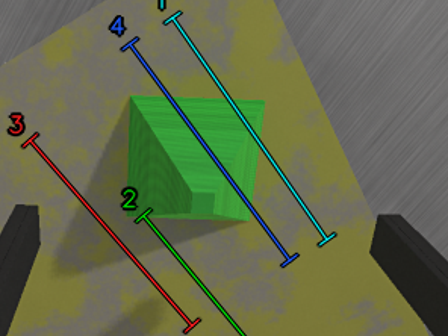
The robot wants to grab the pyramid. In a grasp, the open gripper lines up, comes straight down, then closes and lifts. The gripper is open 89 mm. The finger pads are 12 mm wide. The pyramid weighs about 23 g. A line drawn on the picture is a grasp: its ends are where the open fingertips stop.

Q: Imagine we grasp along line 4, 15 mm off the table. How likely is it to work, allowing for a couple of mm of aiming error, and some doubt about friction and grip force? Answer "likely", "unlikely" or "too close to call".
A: unlikely
